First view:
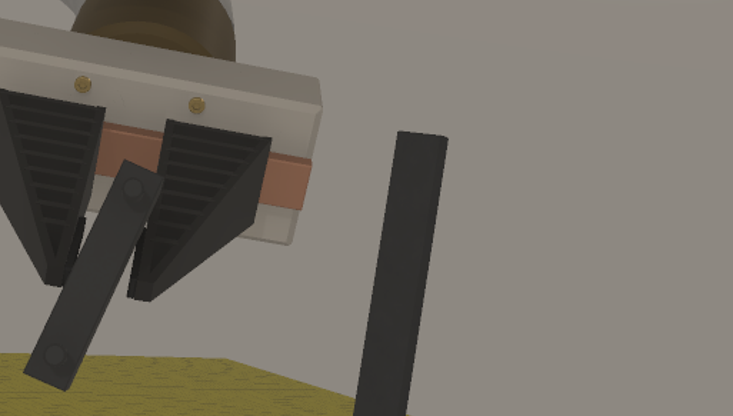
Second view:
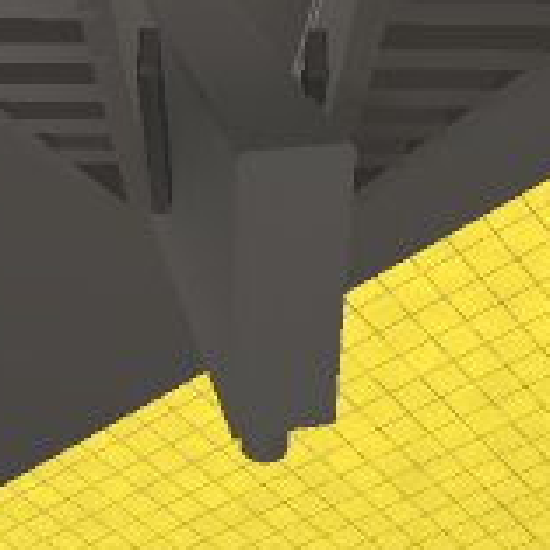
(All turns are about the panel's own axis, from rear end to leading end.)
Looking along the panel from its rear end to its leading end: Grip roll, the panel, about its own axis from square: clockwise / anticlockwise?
anticlockwise
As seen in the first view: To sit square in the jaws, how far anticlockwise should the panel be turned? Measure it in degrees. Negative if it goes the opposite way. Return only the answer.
+14
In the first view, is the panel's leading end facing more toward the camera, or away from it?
toward
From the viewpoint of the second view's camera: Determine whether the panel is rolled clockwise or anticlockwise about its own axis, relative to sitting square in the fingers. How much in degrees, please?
14° anticlockwise
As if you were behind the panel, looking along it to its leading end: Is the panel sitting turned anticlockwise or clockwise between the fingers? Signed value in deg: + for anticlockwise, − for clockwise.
+14
